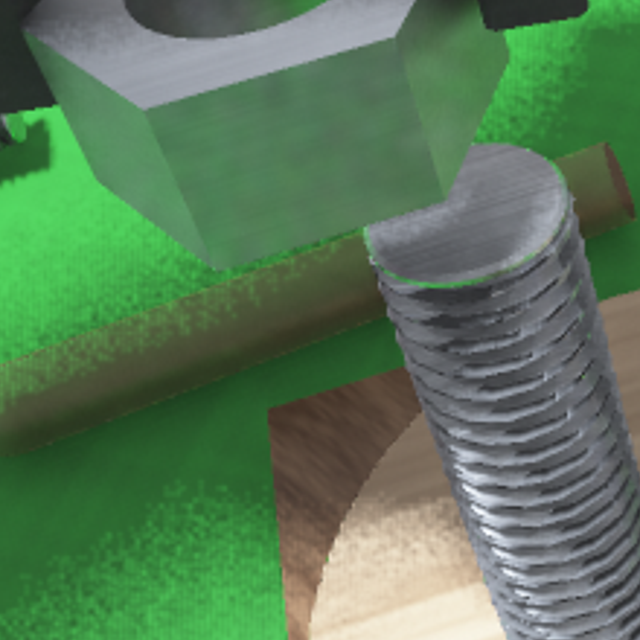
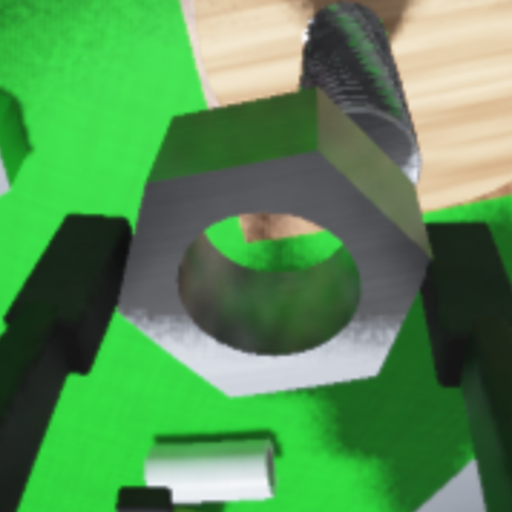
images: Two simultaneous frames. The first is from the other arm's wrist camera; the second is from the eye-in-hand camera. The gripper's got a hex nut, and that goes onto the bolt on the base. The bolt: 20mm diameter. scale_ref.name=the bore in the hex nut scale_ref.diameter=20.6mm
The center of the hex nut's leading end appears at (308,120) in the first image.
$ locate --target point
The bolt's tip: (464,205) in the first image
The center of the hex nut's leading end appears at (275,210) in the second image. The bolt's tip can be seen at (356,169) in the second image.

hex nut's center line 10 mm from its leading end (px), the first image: (275,29)
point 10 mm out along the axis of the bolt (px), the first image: (439,120)
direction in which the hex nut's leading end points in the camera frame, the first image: [0.14, 0.77, 0.62]
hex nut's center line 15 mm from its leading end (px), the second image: (269,279)
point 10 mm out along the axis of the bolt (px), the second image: (359,202)
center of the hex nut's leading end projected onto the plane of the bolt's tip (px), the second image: (280,168)
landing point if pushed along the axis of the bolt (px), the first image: (346,224)

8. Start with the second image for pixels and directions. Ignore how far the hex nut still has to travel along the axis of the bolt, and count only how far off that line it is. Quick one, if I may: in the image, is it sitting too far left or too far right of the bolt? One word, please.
left

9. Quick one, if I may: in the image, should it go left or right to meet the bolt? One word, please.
right

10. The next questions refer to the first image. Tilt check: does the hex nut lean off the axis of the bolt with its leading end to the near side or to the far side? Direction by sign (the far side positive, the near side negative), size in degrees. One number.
2.9
